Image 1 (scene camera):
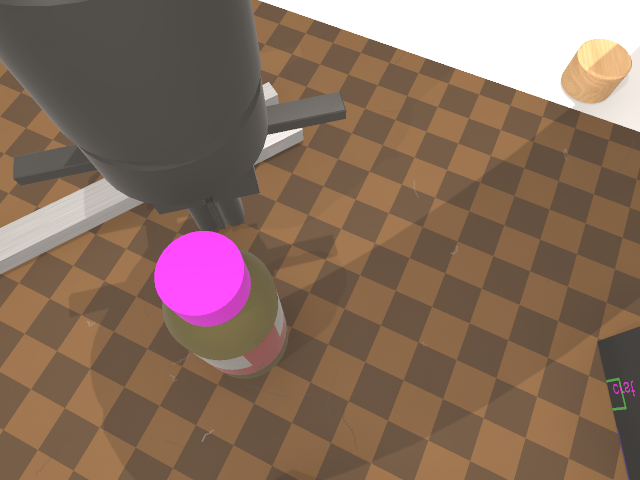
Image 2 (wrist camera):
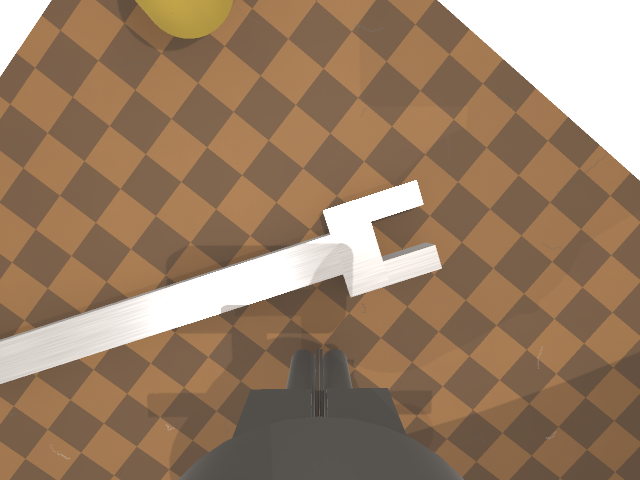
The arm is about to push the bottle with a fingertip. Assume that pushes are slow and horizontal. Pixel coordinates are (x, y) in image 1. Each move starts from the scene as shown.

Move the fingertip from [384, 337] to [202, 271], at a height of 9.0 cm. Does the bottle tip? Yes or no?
Yes

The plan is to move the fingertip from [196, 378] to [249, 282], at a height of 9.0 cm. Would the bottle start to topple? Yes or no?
Yes
